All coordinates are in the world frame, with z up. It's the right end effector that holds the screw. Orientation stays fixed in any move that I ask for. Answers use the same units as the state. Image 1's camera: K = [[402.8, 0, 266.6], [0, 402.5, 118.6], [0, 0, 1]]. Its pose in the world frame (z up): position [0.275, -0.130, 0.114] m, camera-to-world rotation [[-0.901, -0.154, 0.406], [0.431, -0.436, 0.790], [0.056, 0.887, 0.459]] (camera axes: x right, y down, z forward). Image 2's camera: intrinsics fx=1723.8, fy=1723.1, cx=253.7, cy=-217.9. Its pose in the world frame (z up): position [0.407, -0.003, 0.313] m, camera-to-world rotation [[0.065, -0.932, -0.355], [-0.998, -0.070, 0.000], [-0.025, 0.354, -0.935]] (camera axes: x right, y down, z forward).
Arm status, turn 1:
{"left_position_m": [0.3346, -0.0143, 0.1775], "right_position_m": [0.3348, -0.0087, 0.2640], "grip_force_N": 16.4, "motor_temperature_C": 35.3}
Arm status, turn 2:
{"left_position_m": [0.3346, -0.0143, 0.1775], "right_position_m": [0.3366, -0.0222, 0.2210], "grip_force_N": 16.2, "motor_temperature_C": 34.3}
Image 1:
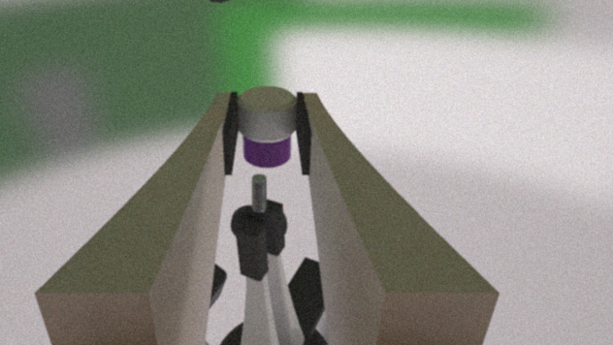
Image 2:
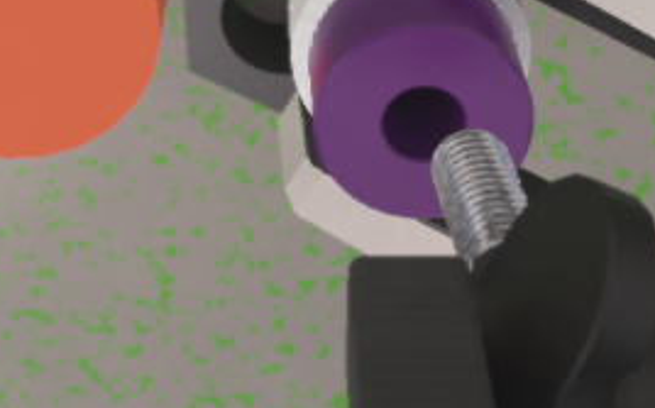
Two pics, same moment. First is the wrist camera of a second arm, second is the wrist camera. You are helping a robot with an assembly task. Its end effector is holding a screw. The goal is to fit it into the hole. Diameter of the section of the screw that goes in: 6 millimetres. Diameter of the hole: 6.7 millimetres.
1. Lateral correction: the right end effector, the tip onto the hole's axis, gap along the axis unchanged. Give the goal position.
[0.3344, -0.0199, 0.2212]
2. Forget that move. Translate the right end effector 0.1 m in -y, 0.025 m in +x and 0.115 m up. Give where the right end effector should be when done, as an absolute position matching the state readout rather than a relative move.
[0.3616, -0.1222, 0.3360]
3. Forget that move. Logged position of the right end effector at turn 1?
[0.3348, -0.0087, 0.2640]
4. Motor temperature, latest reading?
34.3 C
